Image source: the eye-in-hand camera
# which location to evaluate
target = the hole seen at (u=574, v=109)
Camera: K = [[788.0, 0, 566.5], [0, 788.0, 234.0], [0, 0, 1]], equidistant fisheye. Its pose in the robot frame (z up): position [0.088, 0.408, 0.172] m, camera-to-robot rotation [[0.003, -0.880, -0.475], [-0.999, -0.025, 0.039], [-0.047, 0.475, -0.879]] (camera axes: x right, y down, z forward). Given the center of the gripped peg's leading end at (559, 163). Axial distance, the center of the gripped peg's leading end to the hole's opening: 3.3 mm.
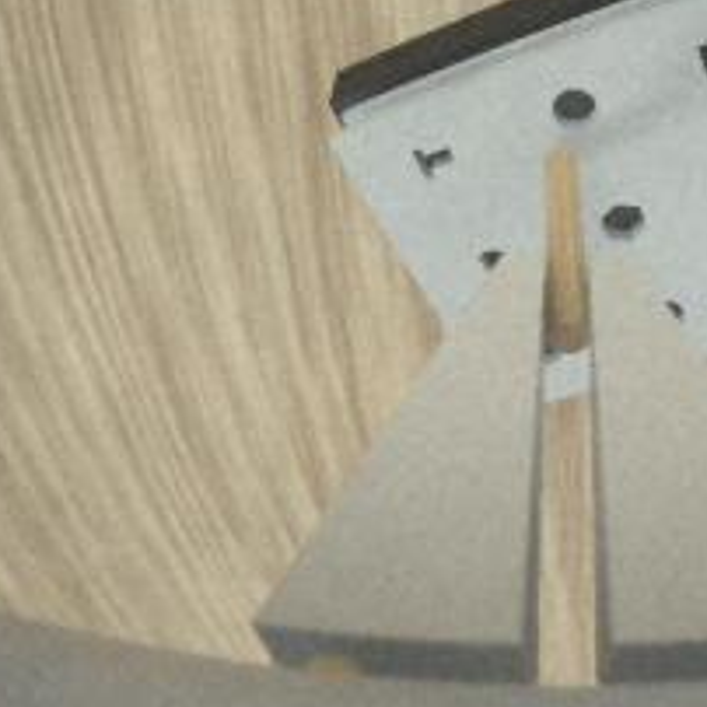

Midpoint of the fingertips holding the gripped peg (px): (566, 268)
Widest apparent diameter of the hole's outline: 45 px
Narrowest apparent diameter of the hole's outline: 40 px
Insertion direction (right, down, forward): [0.00, -0.57, 0.82]
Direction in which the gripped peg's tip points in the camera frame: [-0.04, -0.64, 0.77]

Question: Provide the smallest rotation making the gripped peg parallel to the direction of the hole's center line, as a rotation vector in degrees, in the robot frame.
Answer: [-2, 5, 0]

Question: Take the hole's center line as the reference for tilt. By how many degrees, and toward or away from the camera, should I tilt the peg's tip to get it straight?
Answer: 5 degrees, away from the camera.

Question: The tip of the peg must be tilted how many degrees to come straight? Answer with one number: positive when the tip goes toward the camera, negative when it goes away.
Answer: -5°

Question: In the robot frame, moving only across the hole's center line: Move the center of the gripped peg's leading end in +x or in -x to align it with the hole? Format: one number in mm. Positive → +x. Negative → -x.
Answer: 10.5

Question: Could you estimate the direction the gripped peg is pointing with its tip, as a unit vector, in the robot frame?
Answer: [0.19, 0.09, -0.98]

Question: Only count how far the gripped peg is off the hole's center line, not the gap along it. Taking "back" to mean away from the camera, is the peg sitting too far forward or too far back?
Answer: too far back

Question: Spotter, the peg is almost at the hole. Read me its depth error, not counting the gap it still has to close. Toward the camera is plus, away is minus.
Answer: -10.6 mm
